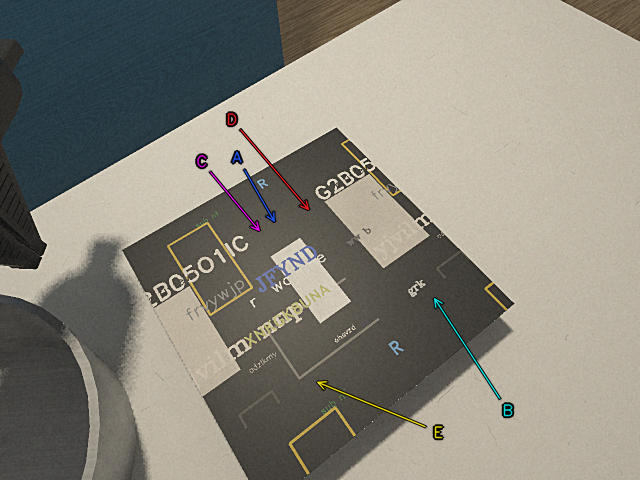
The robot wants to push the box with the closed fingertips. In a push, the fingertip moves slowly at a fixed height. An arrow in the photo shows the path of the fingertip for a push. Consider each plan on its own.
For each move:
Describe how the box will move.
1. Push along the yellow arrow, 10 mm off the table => It slides, and turns clockwise by about 20° (seen from above).
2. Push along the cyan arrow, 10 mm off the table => It slides, and turns counterclockwise by about 15° (seen from above).
